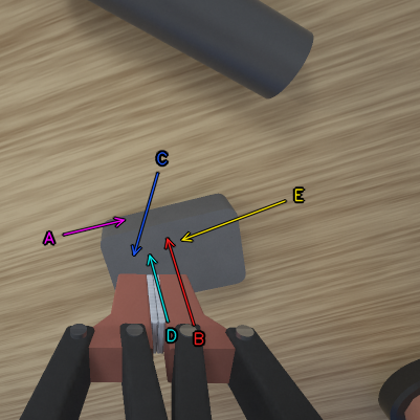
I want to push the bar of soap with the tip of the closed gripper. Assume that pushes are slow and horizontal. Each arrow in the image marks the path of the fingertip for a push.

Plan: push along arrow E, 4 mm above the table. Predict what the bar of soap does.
It slides along with almost no turn.
